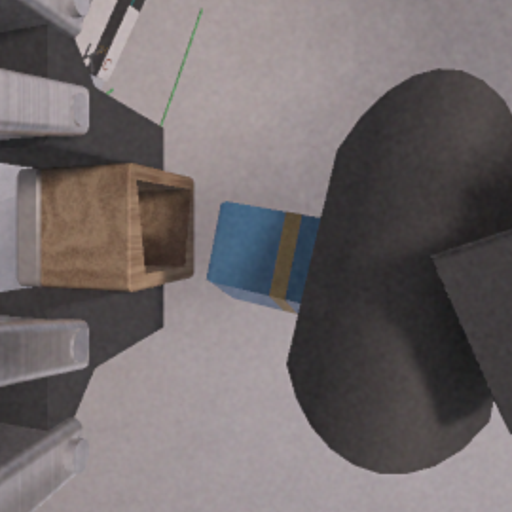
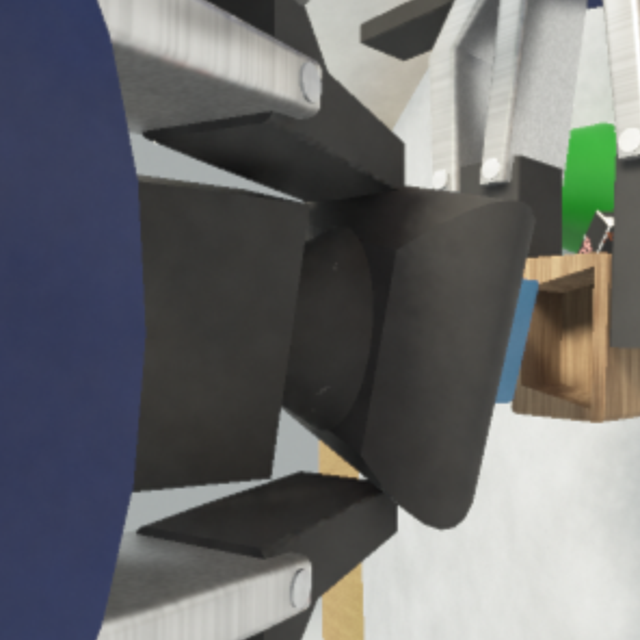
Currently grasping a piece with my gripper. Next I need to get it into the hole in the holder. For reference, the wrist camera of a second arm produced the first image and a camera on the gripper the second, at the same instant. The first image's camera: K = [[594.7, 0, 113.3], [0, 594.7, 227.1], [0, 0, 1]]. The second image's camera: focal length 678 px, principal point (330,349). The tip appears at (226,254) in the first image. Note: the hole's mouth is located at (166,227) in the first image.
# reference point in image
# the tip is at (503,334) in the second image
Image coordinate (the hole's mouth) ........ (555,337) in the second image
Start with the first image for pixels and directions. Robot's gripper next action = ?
Tilt the piece's rear end 11° toward the top of the picture, pivoting on its tip. Twist it 15° counterclockwise, as seen from its rear end. Shift the piece 5 mm toward the top of the picture. Then guide it straight in.
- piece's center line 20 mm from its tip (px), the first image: (339,278)
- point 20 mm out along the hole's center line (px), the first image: (270,227)
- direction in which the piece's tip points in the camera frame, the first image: [-0.88, -0.19, 0.43]
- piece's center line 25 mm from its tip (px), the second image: (406,331)
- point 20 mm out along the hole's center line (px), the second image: (501,336)
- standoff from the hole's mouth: 12 mm
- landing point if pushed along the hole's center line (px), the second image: (535,335)
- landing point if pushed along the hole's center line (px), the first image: (166,253)
